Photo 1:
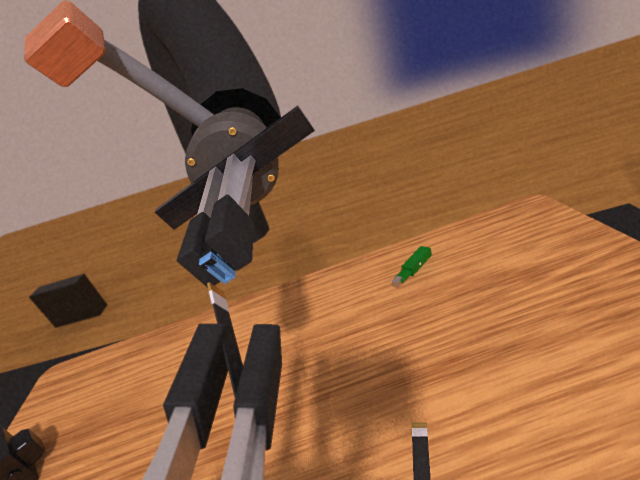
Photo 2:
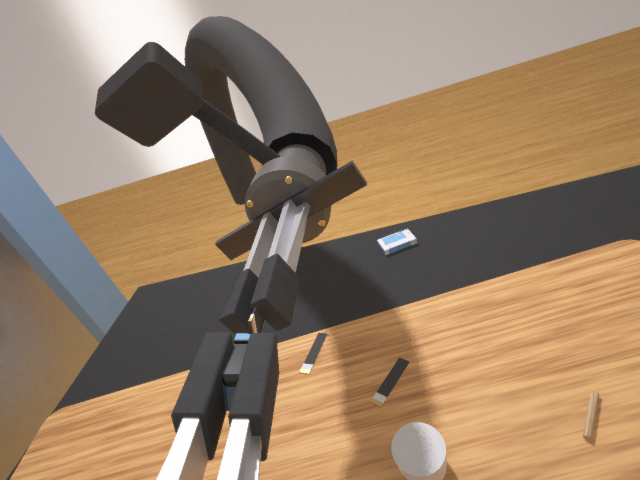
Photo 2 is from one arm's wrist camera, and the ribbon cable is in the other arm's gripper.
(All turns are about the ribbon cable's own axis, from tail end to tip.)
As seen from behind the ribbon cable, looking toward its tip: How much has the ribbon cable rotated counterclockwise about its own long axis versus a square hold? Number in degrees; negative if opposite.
22

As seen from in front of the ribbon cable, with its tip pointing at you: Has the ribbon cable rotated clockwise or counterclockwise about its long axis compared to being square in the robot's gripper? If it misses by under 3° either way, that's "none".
Clockwise

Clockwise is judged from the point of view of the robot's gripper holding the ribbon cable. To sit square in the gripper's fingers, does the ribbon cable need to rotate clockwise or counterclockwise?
Clockwise
